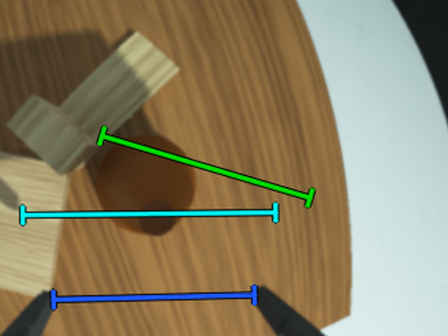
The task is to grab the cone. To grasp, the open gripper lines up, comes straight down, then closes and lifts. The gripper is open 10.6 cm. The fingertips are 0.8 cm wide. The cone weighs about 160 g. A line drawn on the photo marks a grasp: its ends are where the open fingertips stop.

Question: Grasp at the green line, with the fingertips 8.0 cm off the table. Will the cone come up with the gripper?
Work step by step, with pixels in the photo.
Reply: Open fingertips: (102, 135) and (310, 197)
Way in: clear.
Between the pads: nothing. They close 0.8 cm to the side of it.
Answer: No
